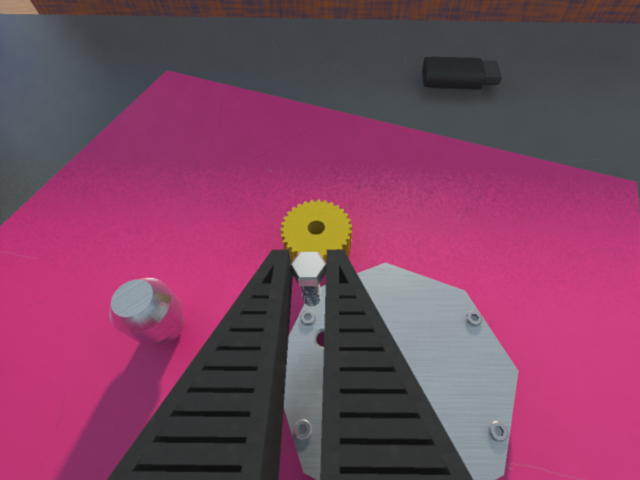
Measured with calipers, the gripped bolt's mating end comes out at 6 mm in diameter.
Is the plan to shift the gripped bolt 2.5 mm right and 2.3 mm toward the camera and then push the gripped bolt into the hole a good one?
Not yet. Swing the gripped bolt's tail end 2 degrees toward the camera, pivoting on its leading end. Then make that move, and push it straight in.

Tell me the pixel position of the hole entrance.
(323, 338)

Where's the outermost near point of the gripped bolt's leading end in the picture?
(312, 306)

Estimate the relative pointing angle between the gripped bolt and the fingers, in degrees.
88 degrees

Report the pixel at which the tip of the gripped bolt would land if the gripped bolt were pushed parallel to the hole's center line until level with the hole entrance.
(317, 333)

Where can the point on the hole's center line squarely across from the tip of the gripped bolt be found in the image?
(320, 304)

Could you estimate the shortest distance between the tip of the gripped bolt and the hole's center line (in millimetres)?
3.4 mm
